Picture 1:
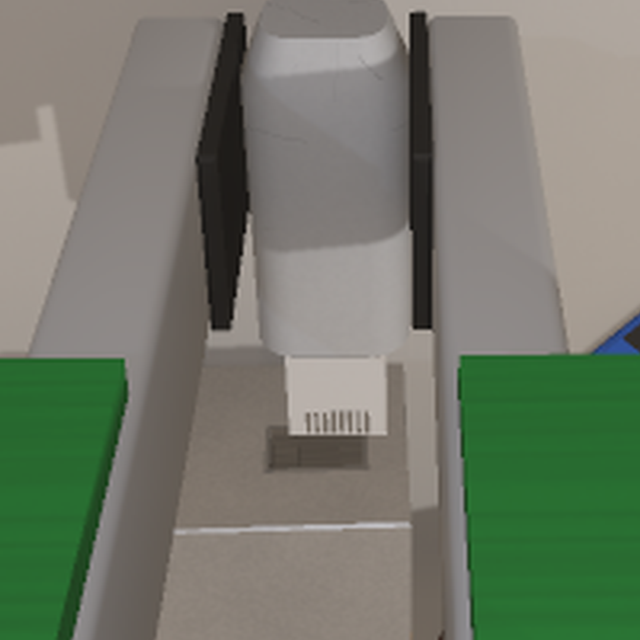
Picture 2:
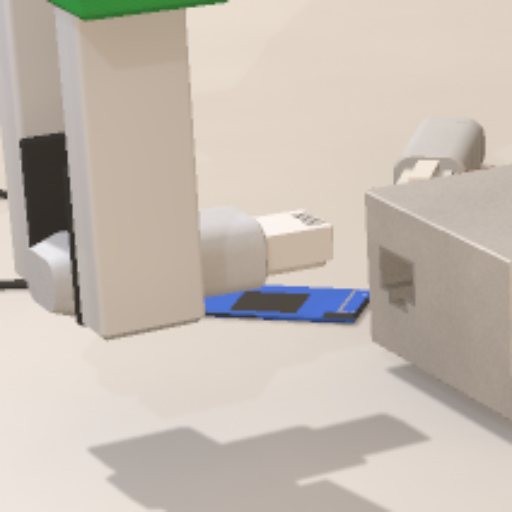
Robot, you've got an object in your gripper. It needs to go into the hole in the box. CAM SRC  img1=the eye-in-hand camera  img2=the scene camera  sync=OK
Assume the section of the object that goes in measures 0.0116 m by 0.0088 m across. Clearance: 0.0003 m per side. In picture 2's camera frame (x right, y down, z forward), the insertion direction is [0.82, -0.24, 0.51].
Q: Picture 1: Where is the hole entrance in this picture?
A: (316, 447)
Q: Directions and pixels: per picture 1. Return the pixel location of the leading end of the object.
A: (339, 416)
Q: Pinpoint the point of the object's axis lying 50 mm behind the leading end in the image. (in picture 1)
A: (325, 63)
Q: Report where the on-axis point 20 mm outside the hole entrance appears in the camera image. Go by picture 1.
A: (311, 330)
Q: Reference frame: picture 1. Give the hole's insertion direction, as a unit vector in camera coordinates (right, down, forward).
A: [0.00, 0.86, 0.51]
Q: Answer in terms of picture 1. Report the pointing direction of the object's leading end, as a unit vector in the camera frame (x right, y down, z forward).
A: [0.00, 0.85, 0.52]
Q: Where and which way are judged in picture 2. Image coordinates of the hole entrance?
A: (397, 275)
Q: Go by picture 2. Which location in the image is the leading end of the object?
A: (319, 234)
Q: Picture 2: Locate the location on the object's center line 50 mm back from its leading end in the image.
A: (70, 275)
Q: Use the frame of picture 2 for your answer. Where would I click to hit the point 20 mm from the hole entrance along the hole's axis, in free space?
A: (304, 293)
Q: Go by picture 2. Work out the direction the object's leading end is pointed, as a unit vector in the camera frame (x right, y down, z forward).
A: [0.82, -0.23, 0.52]
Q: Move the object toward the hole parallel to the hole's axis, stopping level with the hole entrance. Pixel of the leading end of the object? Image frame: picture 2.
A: (386, 221)
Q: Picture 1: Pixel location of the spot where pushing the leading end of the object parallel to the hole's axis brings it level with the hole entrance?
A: (342, 501)
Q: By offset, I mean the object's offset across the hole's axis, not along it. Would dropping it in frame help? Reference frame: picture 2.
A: Yes
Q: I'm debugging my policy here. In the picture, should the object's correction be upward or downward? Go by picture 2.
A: Downward
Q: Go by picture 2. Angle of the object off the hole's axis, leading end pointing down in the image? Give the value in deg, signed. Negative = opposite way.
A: 1
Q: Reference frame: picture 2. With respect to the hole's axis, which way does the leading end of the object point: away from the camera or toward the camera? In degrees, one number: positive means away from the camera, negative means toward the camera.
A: 0
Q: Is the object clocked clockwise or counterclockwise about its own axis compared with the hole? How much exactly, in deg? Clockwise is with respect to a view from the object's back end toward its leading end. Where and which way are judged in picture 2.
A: clockwise, 2 degrees
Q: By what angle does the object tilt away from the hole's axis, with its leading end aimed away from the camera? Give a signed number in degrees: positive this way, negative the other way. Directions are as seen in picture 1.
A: 1
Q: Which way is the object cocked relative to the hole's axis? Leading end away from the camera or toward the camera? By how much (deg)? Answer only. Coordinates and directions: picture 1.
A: away, 1 degree
